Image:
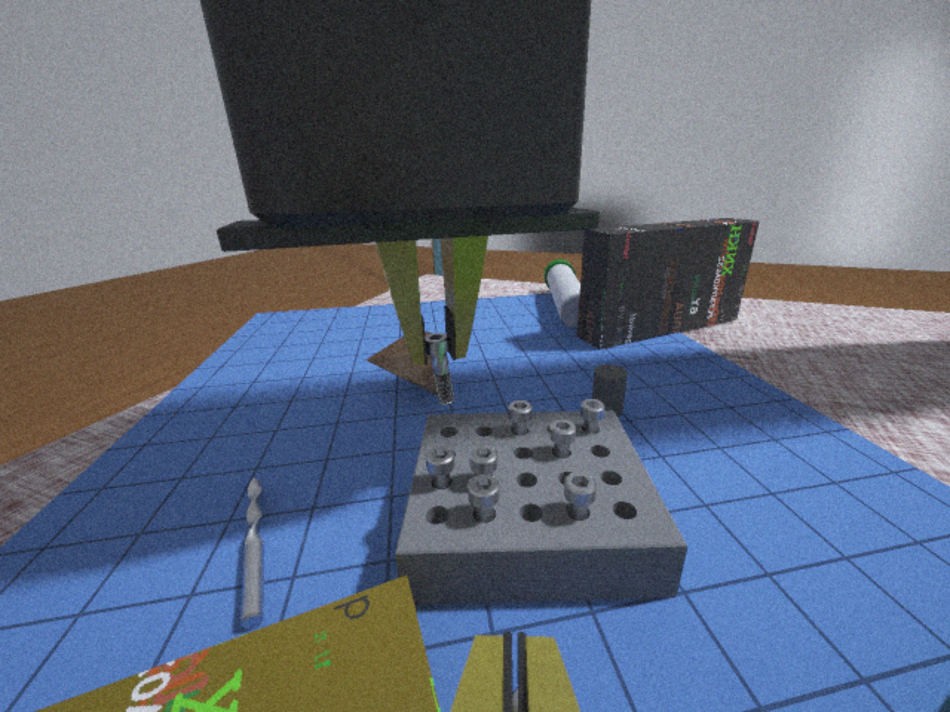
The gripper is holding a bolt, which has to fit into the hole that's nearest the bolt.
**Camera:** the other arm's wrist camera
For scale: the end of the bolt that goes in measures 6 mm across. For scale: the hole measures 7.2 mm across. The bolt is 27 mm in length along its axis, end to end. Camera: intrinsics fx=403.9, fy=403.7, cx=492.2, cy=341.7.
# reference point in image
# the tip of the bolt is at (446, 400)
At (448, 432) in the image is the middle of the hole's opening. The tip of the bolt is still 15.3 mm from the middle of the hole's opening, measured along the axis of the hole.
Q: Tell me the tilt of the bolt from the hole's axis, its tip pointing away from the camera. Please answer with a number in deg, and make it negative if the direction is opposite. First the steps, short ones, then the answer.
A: If it were straight, the bolt would be seen about 60° from end-on
It's seen about 59° from end-on
Its top leans 60 - 59 = 1° towards the camera, so its tip points away from the camera
Answer: 1

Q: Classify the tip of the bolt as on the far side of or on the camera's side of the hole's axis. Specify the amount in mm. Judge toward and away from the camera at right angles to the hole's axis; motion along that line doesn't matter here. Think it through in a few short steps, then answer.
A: Tip at (446, 400), hole at (448, 432)
Gap along the axis ≈ 15.3 mm
Pushed straight in, it lands at (448, 433)
Its miss has a component of 1.9 px towards the camera
Scale that way ≈ 1.46 px/mm
Offset = 1.9 / 1.46 = 1.3 mm
Answer: Camera's side, 1.3 mm

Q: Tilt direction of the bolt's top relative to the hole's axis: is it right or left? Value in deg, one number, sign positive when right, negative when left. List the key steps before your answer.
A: Tip at (446, 400)
20 mm back along its center line: (438, 354)
If it were straight, that would be at (443, 353)
The difference has a component of 4.8 px left
At about 2.76 px/mm, that's 4.8 / 2.76 = 1.7 mm
Its top leans asin(1.7 / 20) = 5° that way, so its tip points right
Answer: -5

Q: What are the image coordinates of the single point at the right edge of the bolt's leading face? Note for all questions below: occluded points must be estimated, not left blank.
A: (454, 399)

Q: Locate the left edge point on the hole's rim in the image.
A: (439, 432)

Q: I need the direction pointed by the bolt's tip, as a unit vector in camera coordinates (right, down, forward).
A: [0.10, 0.91, 0.40]

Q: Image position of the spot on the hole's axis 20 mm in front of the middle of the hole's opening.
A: (445, 388)

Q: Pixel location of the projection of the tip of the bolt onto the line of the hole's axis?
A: (446, 399)

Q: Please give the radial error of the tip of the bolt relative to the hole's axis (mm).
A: 1.3 mm
